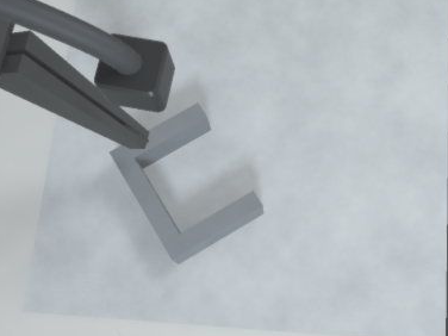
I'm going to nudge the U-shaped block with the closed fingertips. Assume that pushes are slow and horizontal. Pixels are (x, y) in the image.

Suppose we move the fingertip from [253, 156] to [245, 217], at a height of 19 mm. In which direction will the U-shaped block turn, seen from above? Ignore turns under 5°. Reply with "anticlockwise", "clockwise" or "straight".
clockwise
